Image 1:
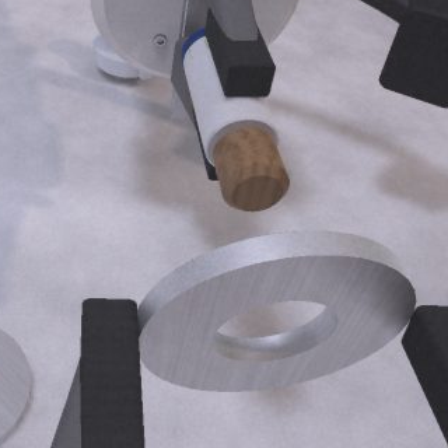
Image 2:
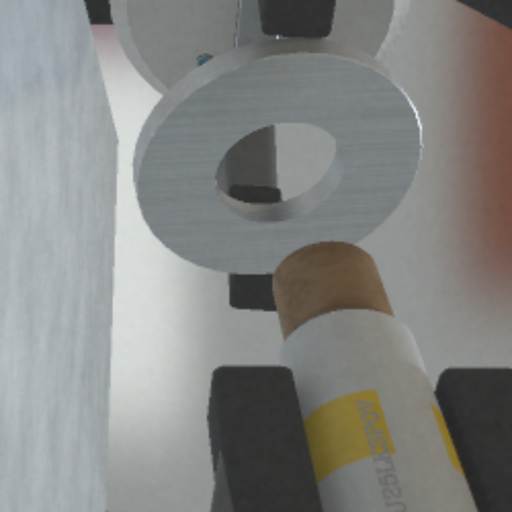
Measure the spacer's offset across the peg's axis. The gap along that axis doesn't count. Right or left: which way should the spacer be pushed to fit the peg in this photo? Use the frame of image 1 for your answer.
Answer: It should be pushed to the right.

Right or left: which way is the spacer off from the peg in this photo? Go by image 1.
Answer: It's off to the left.

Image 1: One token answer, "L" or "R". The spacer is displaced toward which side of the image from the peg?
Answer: L

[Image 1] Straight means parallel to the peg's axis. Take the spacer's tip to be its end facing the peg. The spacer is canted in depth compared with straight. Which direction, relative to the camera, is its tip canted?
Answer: Toward the camera

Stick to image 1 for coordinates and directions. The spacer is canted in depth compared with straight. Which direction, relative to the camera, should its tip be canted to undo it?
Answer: Away from the camera

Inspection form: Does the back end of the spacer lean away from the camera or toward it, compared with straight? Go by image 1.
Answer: The back end leans 6° away from the camera.
